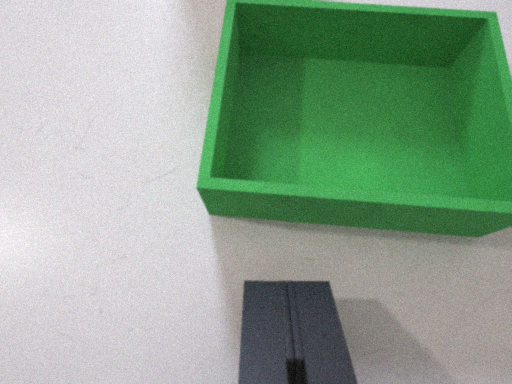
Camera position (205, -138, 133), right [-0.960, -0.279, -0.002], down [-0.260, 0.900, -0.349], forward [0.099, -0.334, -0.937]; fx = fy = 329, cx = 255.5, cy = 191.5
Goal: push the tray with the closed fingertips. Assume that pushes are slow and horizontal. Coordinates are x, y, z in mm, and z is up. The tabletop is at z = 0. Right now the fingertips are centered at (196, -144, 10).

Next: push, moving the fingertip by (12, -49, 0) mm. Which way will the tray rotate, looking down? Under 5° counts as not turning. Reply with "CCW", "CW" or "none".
CW

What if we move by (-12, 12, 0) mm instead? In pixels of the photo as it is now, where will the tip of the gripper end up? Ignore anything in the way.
(311, 349)

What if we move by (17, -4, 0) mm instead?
(241, 280)

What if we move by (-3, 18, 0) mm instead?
(279, 362)
